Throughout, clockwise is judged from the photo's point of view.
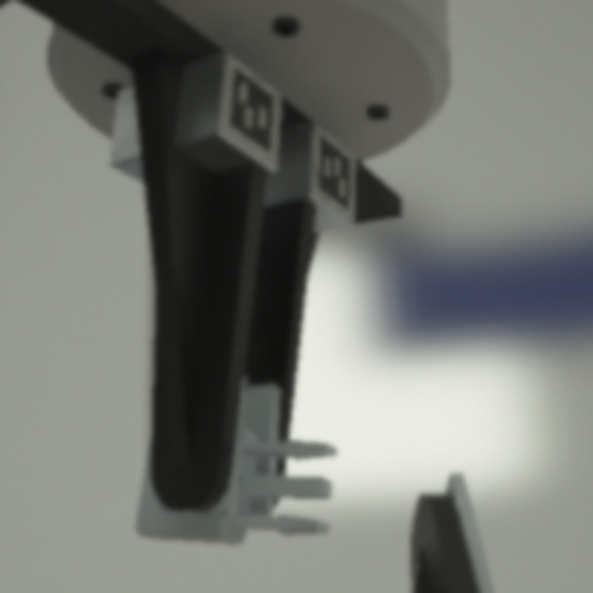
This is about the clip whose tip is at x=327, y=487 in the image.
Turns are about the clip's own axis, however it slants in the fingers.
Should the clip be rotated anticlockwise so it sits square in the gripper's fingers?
yes
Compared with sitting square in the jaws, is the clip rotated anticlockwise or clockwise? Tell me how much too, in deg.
clockwise, 7.2 deg
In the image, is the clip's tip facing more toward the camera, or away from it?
toward
